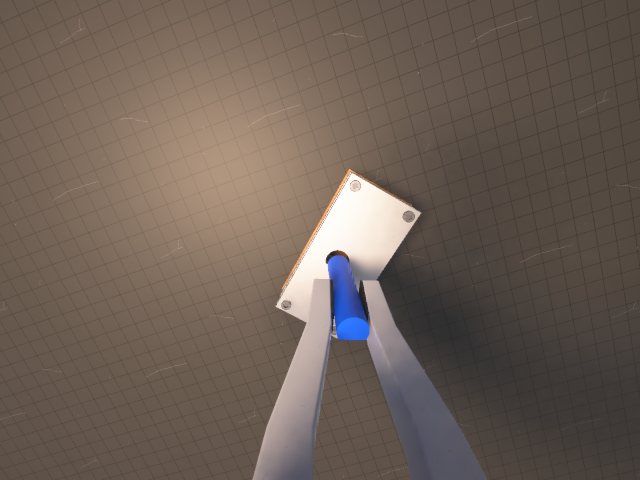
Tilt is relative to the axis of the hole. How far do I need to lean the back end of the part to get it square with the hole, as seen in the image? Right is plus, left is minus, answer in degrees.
-5°
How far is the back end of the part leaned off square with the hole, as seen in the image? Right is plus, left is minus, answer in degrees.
5°
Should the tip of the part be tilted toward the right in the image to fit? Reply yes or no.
yes
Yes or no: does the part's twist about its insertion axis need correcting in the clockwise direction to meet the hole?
Yes
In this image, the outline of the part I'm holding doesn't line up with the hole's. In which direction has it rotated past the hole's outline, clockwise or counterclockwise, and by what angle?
Counterclockwise, 27°.
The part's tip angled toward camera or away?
toward
